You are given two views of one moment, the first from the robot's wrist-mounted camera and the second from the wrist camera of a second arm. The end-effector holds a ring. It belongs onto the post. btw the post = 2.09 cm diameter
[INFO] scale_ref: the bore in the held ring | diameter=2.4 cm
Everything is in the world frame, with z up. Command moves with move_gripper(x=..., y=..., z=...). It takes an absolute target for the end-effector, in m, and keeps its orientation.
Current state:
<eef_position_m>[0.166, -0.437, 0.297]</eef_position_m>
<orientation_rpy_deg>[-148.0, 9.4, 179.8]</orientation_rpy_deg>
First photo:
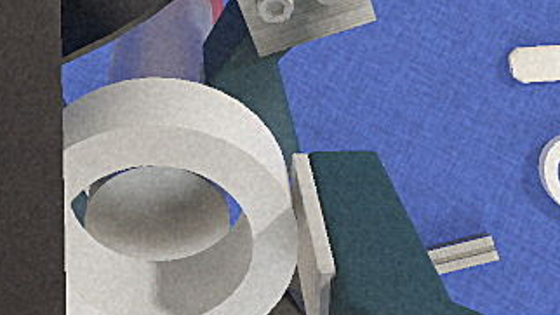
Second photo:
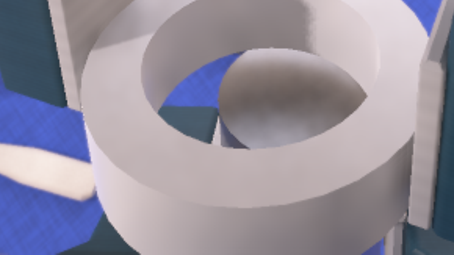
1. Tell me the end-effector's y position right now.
-0.437
